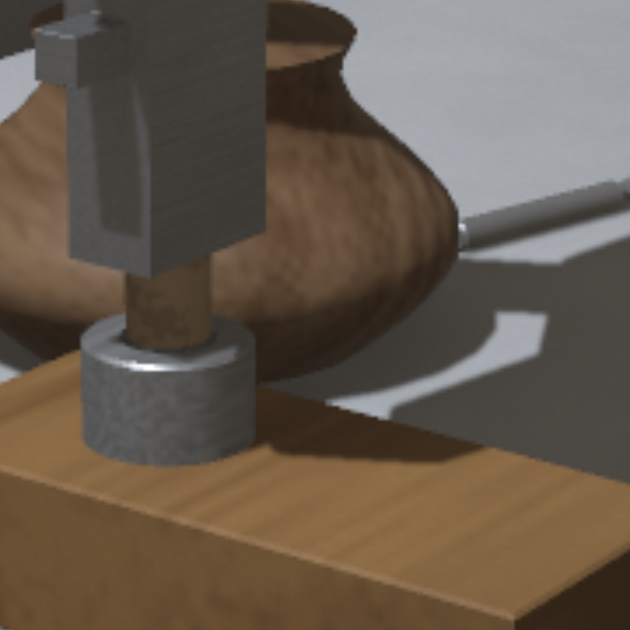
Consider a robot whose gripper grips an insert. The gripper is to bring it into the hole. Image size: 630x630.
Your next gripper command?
It's lined up and straight, so slide it straight in.
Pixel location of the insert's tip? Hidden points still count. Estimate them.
(168, 334)
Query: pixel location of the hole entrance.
(168, 336)
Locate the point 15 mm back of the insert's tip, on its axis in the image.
(168, 172)
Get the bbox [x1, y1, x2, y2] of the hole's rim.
[118, 320, 217, 353]
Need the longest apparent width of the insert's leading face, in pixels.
86
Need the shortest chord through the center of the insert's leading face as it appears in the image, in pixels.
29
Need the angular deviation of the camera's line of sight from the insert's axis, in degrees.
70
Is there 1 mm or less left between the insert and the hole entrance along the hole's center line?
Yes
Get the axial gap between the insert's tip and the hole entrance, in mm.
0.2
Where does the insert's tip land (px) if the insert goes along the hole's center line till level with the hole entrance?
(168, 335)
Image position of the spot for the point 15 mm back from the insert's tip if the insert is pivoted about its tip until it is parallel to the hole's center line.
(167, 172)
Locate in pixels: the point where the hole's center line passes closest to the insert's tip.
(168, 335)
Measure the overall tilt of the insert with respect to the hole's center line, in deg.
0
